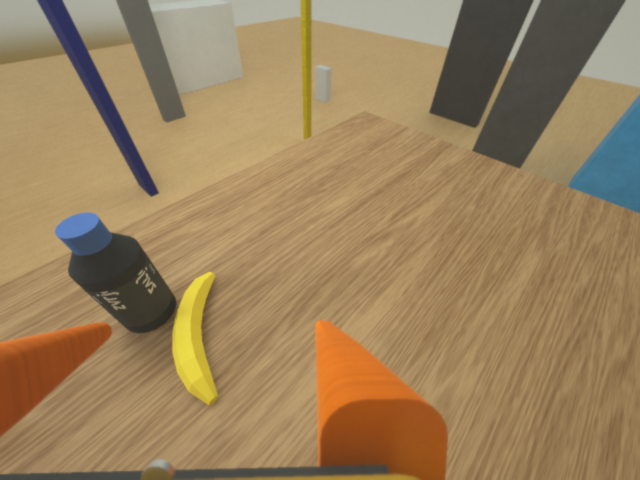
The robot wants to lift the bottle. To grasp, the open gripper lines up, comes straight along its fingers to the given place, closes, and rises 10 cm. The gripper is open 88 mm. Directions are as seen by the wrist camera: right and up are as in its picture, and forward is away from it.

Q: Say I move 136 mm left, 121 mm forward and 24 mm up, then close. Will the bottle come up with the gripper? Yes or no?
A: Yes

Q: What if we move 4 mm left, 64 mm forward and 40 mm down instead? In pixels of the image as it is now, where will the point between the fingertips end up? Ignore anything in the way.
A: [244, 358]

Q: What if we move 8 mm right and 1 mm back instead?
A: [231, 330]
